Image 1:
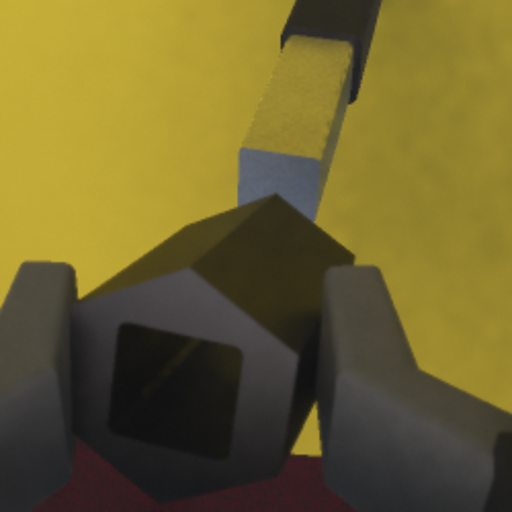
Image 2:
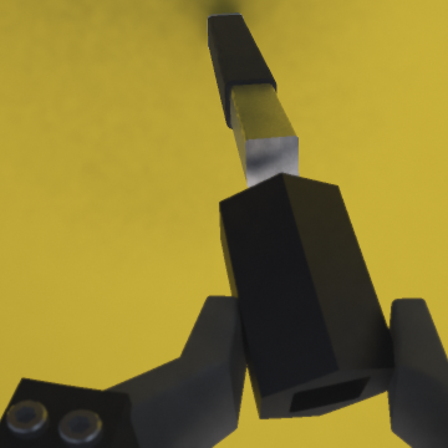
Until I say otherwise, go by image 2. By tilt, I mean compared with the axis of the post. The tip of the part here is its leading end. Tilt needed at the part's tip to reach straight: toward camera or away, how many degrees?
Away, 25°

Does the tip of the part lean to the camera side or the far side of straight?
It leans to the camera side, by 25°.

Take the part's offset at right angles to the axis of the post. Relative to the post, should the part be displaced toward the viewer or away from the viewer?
Away from the viewer

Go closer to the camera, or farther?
Farther.

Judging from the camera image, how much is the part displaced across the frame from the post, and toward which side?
3 mm toward the left

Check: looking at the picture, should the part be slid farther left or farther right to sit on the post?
Farther right
